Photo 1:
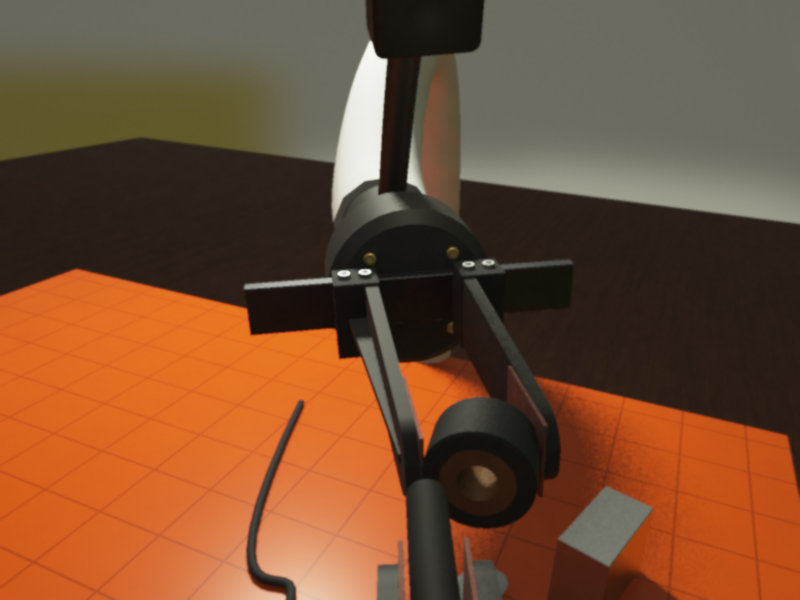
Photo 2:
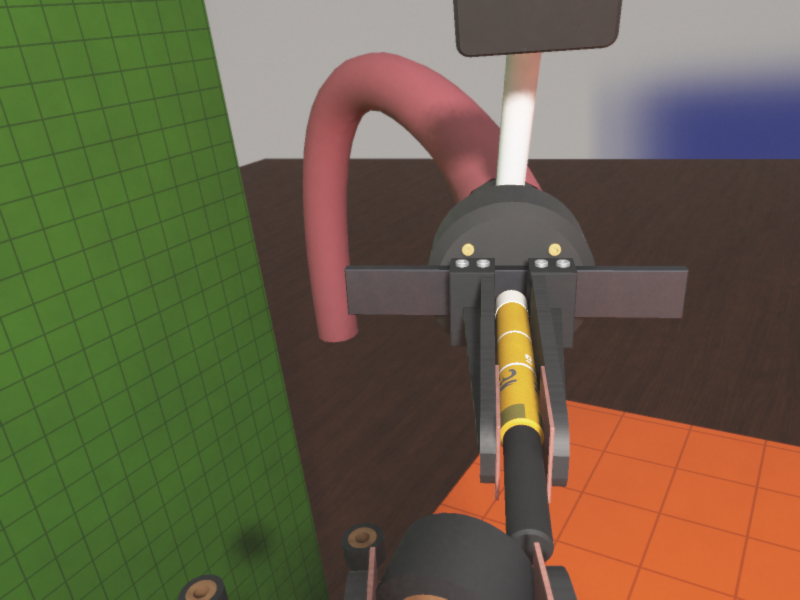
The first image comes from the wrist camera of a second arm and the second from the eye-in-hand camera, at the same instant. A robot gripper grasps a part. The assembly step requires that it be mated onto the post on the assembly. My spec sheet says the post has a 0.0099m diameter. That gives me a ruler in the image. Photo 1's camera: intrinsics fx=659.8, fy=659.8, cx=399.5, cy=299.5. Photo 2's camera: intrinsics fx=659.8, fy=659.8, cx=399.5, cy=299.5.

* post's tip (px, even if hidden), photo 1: (425, 494)
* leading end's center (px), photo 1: (477, 483)
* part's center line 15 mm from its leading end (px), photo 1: (484, 448)
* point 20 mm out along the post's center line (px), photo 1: (421, 444)
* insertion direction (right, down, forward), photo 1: [0.02, 0.39, -0.92]
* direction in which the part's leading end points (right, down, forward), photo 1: [-0.23, 0.37, -0.90]
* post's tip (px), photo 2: (530, 550)
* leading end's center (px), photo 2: (467, 566)
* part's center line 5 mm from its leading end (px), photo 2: (460, 585)
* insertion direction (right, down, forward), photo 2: [0.12, -0.39, 0.91]
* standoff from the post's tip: 4.5 mm
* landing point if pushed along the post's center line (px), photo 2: (468, 550)
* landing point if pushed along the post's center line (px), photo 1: (479, 495)
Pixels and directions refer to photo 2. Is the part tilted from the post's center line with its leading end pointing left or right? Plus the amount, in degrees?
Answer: right, 14 degrees
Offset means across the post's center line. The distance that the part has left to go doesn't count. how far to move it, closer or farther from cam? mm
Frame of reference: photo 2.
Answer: closer, 0.8 mm
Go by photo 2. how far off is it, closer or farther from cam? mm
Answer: farther, 0.8 mm
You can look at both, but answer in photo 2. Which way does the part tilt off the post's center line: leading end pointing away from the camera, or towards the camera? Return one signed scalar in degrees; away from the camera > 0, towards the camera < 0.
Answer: -1
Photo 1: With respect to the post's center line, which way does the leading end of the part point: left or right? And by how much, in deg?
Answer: left, 14 degrees
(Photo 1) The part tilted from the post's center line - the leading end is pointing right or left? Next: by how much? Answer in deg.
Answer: left, 14 degrees
